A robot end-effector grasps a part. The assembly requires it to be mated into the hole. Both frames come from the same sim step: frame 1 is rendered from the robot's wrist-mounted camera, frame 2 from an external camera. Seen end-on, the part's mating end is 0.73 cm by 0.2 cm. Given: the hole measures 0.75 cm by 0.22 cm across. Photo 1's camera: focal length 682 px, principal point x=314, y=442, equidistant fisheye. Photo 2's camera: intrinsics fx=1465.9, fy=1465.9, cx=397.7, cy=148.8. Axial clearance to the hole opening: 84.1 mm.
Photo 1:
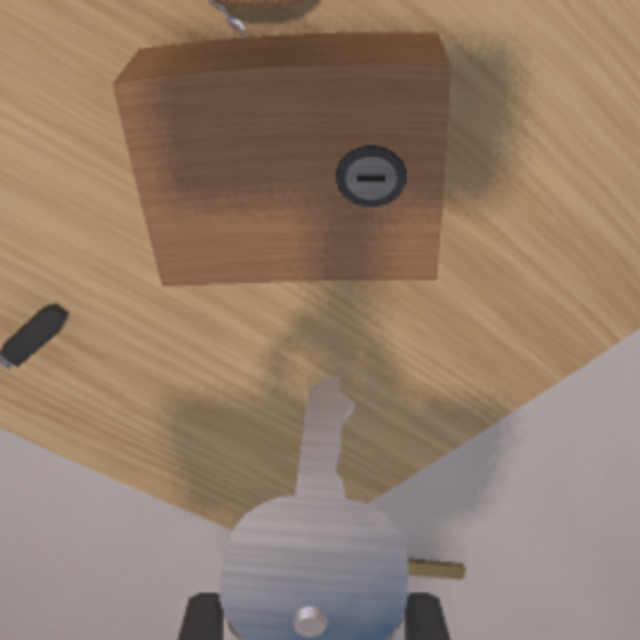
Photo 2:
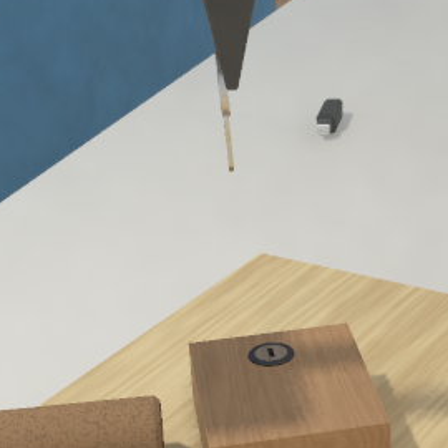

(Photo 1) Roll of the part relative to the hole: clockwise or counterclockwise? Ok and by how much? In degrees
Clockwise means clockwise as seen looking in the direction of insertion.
3° clockwise
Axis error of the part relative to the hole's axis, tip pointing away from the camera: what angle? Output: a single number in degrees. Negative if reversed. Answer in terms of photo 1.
2
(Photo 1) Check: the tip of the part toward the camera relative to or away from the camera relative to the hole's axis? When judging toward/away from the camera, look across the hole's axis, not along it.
toward
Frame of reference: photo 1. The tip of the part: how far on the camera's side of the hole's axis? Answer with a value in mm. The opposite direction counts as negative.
11.6
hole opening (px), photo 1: x=371, y=178
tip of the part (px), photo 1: x=333, y=381
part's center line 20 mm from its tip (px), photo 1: x=323, y=482
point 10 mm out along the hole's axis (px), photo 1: x=372, y=197
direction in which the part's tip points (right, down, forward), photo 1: [0.08, -0.76, 0.64]
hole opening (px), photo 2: x=271, y=352
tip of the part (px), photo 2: x=231, y=170
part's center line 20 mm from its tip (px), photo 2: x=226, y=121
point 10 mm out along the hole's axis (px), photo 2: x=269, y=330
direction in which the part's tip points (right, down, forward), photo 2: [0.05, 0.91, 0.40]
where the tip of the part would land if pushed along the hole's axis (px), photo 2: x=245, y=366
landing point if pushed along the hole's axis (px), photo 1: x=338, y=139
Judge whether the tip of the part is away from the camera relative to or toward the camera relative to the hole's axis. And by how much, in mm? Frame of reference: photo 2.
9.2 mm toward
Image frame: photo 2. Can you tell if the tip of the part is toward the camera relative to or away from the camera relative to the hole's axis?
toward
